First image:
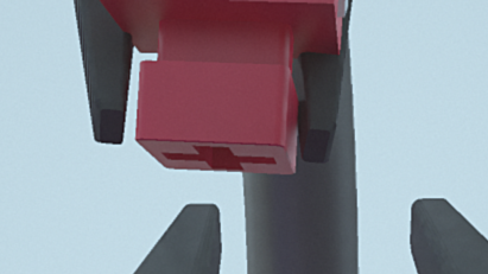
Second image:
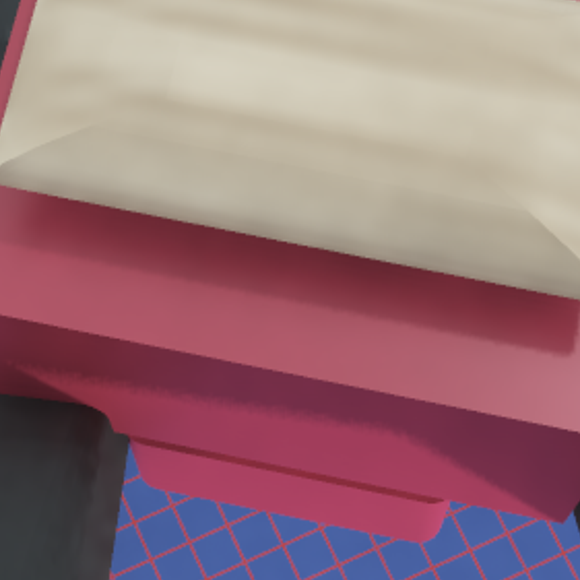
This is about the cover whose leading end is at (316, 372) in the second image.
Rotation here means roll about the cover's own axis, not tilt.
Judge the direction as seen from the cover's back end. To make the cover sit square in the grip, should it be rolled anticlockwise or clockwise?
Anticlockwise
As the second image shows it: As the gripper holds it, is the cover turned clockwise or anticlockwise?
Clockwise
